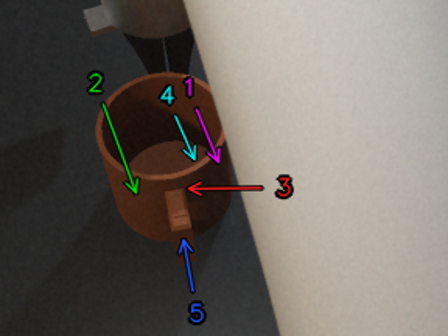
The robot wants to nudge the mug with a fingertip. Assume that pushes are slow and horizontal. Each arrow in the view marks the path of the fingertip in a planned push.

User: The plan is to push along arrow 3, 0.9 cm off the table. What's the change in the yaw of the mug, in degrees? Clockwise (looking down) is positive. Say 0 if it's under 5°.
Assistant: 0
